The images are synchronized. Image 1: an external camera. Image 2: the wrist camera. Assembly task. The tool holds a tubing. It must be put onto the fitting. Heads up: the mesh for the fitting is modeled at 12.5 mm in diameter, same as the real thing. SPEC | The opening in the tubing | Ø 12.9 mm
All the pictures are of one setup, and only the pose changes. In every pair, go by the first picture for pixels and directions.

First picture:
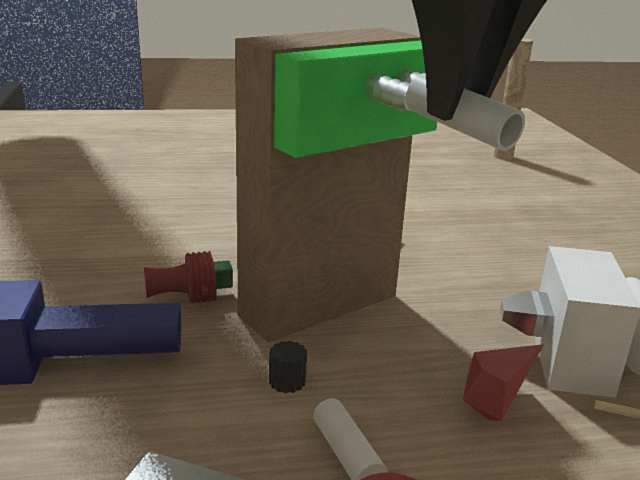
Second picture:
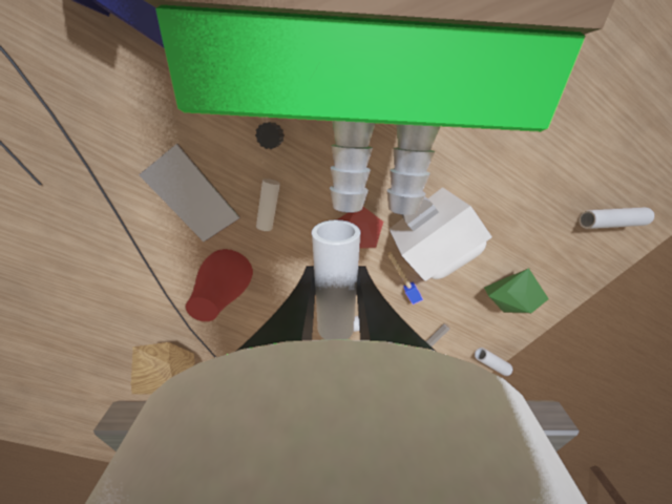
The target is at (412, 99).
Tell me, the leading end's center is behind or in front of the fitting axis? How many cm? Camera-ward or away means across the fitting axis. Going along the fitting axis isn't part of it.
0.50 cm in front

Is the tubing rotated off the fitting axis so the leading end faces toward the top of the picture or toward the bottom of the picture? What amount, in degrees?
4.0° up
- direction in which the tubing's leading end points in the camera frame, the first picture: [-0.63, -0.44, 0.64]

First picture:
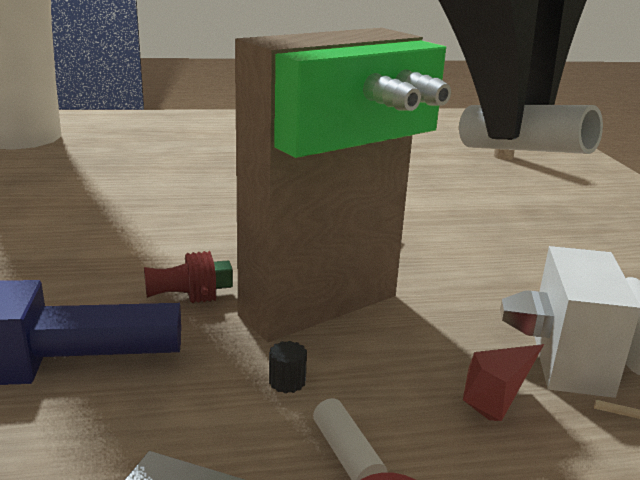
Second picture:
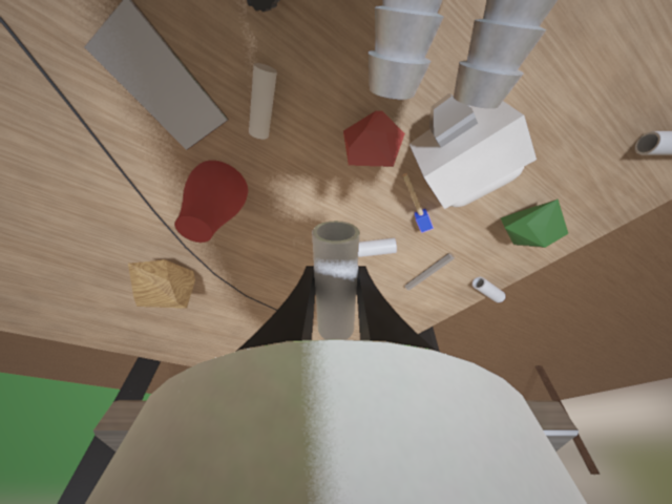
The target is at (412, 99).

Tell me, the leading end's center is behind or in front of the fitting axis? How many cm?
0.79 cm in front

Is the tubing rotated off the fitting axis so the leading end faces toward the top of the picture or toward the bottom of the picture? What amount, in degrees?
13.6° down
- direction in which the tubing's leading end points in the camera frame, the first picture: [-0.66, -0.14, 0.74]

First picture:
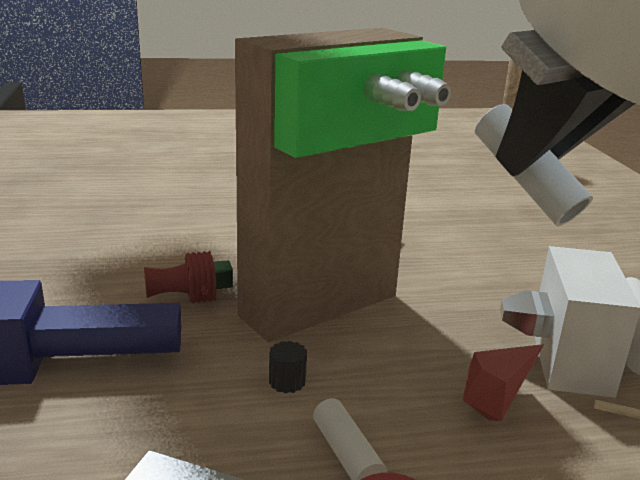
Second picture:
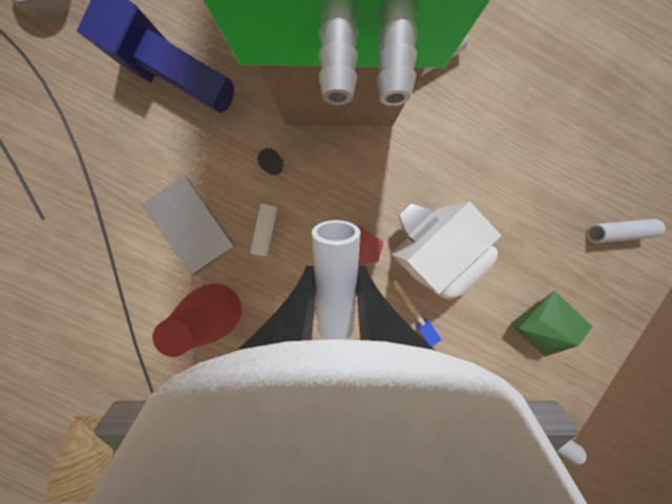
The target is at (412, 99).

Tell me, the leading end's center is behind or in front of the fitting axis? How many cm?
0.06 cm in front

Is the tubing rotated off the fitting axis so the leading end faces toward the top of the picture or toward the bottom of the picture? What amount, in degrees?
26.7° up
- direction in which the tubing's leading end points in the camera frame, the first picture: [-0.51, -0.75, 0.41]

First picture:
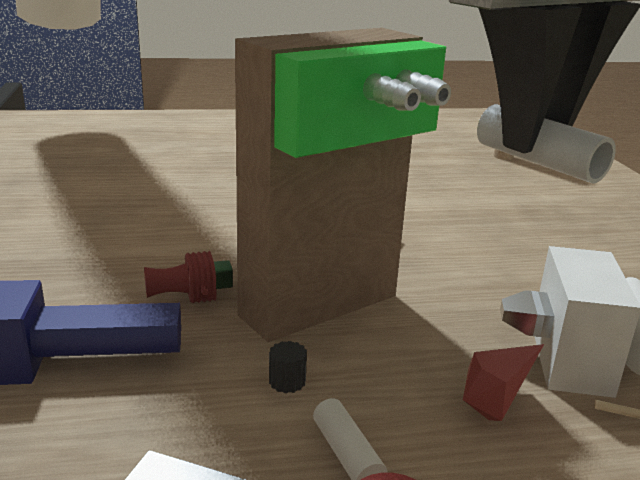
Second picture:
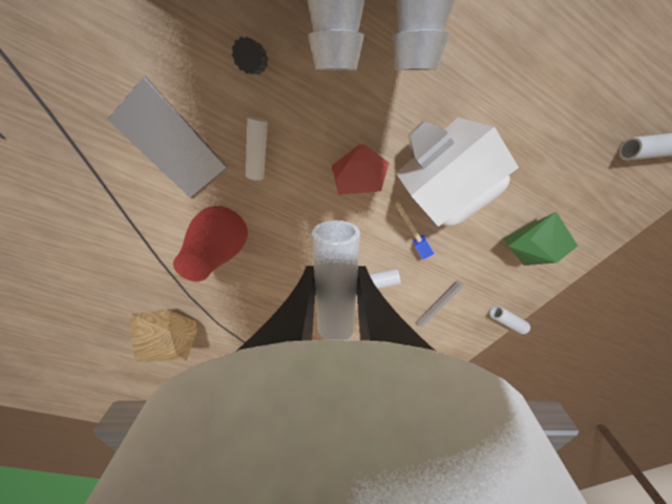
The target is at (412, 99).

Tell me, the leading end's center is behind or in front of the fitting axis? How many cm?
0.00 cm

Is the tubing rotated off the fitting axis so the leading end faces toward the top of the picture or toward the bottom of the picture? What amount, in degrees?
0.0°
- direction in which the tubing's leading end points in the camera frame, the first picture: [-0.59, -0.37, 0.71]

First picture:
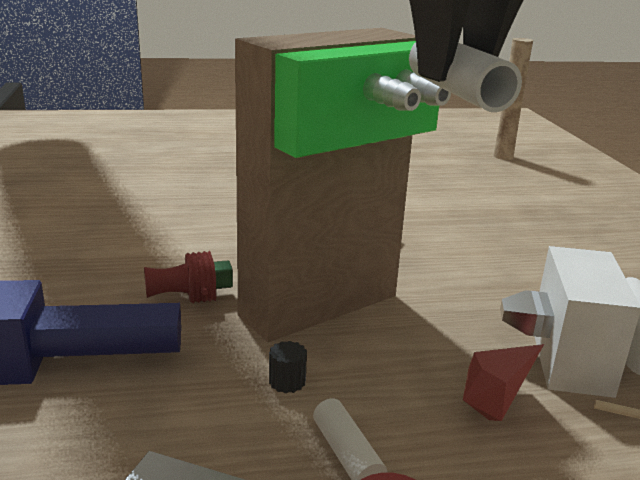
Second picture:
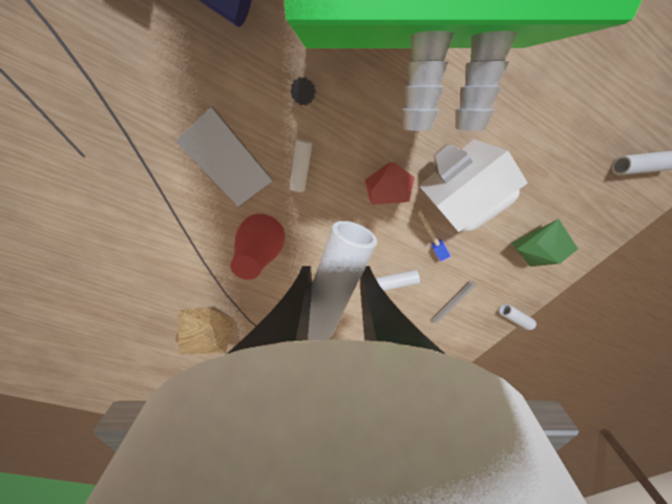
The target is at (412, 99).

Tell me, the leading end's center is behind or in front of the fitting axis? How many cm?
2.90 cm in front

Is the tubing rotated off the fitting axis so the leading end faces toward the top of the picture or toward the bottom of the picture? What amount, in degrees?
5.2° up
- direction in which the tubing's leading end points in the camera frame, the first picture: [-0.32, -0.43, 0.85]
